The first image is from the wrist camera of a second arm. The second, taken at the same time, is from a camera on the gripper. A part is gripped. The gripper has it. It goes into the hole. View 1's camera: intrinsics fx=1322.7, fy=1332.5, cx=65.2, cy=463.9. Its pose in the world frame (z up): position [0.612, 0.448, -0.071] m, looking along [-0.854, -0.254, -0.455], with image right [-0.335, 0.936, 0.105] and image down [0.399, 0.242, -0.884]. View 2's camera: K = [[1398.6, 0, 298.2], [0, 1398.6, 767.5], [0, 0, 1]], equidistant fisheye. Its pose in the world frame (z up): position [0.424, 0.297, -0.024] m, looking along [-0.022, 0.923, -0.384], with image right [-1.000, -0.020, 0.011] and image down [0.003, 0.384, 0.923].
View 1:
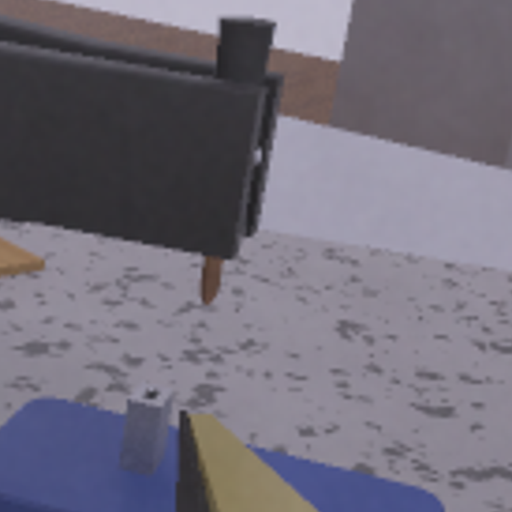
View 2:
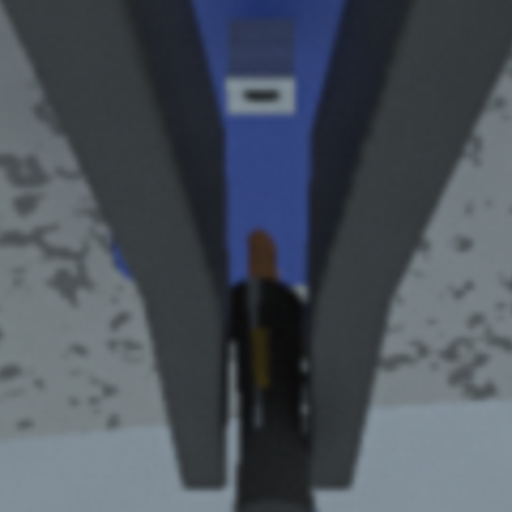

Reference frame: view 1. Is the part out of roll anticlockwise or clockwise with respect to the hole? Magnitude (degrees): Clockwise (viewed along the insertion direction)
Can't tell exactly from this view: somewhere between 39.0° clockwise and 2.0° clockwise. A closer look or another angle would help.
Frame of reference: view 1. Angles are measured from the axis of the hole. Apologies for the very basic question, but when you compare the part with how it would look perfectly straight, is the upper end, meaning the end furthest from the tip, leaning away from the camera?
Yes
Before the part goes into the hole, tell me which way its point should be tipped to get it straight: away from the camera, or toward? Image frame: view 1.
Away
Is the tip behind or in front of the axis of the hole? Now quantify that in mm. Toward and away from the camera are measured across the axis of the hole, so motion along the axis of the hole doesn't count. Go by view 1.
1 mm in front
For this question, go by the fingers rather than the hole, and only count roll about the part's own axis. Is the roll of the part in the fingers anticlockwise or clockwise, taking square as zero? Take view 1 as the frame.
clockwise
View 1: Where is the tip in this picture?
[207, 303]
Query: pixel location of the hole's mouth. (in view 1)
[151, 394]
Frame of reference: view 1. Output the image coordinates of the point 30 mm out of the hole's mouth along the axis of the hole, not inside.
[178, 207]
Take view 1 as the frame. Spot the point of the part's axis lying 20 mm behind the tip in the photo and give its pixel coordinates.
[226, 170]
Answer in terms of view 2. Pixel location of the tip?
[261, 230]
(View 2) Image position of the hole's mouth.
[261, 96]
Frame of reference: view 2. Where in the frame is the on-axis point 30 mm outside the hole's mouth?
[259, 278]
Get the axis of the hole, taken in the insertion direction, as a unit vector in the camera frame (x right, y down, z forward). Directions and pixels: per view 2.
[-0.01, -0.92, 0.38]
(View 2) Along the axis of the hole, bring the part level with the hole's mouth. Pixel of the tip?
[261, 136]
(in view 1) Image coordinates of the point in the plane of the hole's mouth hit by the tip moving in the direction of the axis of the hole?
[191, 403]
